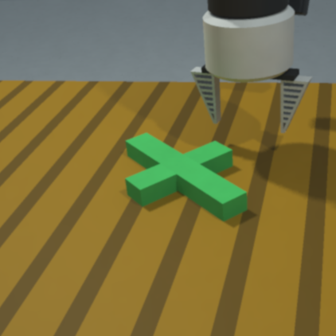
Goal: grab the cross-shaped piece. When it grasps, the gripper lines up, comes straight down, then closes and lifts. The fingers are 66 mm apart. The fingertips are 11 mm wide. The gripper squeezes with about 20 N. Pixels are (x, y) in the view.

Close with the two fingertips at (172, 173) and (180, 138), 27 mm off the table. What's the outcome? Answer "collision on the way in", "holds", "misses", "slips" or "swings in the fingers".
misses
